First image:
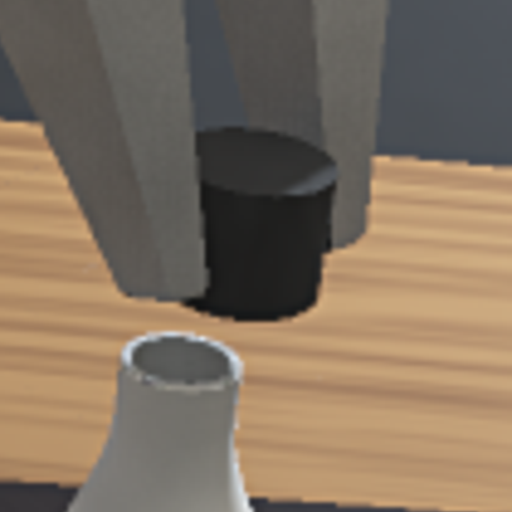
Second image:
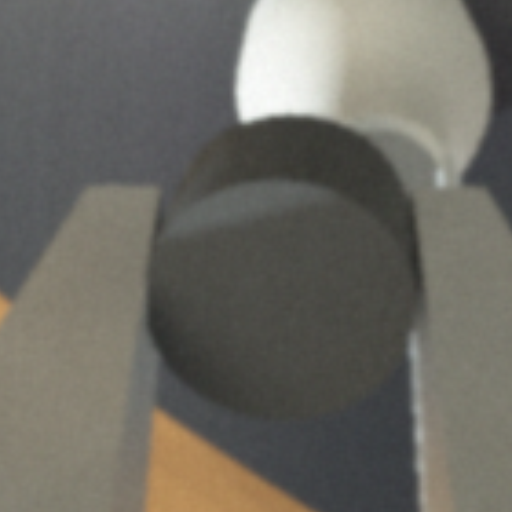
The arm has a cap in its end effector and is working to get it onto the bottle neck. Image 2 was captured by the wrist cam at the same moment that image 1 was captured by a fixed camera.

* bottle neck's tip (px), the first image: (181,360)
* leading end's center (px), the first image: (236,286)
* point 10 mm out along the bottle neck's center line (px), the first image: (188,295)
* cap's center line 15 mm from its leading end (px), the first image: (251,187)
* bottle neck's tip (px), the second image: (376,192)
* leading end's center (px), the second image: (291,221)
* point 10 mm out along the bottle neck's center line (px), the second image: (381,229)
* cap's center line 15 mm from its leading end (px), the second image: (281,286)
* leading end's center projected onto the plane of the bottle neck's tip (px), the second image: (293,187)
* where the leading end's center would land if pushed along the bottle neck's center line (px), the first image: (229,347)
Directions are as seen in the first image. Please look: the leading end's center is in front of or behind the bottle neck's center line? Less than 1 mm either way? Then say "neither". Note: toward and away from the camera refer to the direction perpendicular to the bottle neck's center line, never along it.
behind
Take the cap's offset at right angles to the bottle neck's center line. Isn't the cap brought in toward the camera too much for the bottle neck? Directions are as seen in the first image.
No
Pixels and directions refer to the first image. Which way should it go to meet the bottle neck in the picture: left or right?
Left
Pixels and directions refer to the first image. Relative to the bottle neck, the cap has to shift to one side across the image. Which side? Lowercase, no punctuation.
left
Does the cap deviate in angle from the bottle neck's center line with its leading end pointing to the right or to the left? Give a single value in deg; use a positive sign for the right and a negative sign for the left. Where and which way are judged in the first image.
-1
